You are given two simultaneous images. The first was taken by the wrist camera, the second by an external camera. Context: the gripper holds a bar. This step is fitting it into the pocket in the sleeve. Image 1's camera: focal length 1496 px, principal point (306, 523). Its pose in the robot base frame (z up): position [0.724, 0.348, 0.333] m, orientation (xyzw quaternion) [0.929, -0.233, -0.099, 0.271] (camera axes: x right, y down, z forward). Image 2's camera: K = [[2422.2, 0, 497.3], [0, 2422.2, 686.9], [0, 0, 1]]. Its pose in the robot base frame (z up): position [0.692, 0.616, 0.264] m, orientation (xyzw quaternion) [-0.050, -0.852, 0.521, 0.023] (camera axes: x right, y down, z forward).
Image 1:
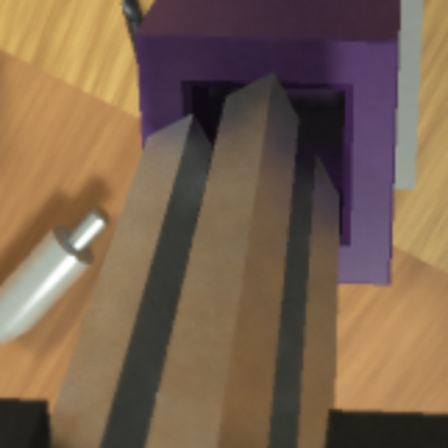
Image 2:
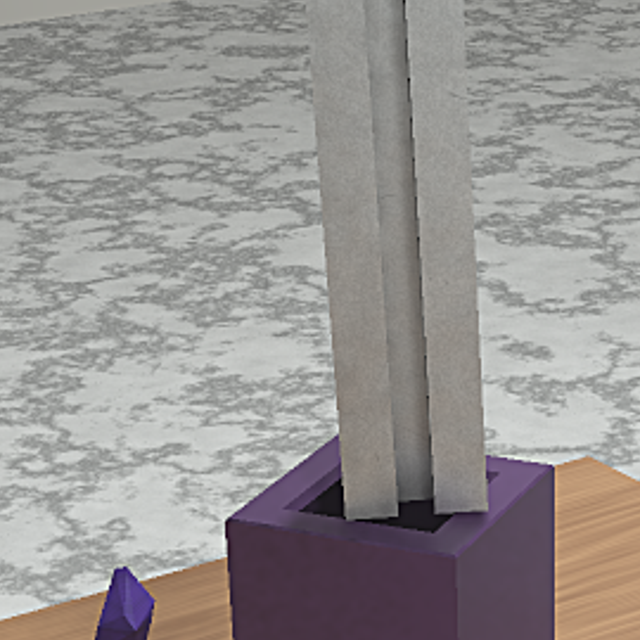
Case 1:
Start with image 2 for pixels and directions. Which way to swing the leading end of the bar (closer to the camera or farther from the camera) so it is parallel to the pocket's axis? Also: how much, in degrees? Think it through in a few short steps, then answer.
If it were straight, the bar would be seen about 68° from end-on
It's seen about 68° from end-on
Its tail end leans 68 - 68 = 0°
Answer: 0°
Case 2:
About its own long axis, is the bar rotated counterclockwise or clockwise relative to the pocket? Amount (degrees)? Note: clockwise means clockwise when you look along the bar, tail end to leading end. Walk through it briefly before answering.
Across its leading end, its midline runs from (344, 493) to (482, 483)
Matched to the pocket, that would run from (351, 481) to (477, 496)
So it's rolled about 28° counterclockwise
Answer: 28° counterclockwise
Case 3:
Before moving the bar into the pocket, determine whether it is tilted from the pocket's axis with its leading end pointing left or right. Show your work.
Leading end at (413, 488)
50 mm back along its center line: (391, 143)
If it were straight, that would be at (402, 144)
The difference has a component of 10.9 px left
At about 7.44 px/mm, that's 10.9 / 7.44 = 1.5 mm
Its tail end leans asin(1.5 / 50) = 2° that way, so its leading end points right
Answer: Right
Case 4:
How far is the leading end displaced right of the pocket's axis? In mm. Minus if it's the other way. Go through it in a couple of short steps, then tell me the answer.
Leading end at (413, 488), pocket at (393, 490)
Gap along the axis ≈ 0.7 mm
Pushed straight in, it lands at (413, 493)
Its miss has a component of 20.5 px right
Scale that way ≈ 6.94 px/mm
Offset = 20.5 / 6.94 = 3.0 mm
Answer: 3.0
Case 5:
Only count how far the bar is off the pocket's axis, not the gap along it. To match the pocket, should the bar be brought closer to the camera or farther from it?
Farther
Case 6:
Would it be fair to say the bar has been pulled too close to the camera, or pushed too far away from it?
pulled
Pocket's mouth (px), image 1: (268, 165)
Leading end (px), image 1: (244, 167)
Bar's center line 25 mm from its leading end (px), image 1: (232, 236)
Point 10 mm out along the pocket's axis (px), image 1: (262, 191)
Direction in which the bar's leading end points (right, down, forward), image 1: [0.03, -0.55, 0.84]
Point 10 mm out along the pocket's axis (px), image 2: (390, 425)
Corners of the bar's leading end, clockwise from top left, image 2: (342, 468), (477, 459), (488, 510), (345, 520)
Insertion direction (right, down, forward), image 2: [0.01, 0.89, 0.46]
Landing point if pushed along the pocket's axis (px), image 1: (245, 165)
